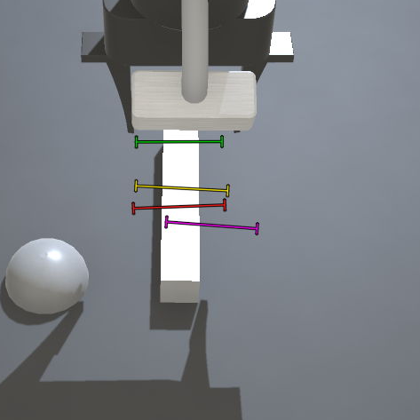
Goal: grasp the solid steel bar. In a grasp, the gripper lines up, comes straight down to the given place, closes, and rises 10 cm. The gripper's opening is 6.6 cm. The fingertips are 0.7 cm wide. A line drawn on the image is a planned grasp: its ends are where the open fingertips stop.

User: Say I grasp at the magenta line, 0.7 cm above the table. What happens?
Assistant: A finger hits the solid steel bar on the way in.
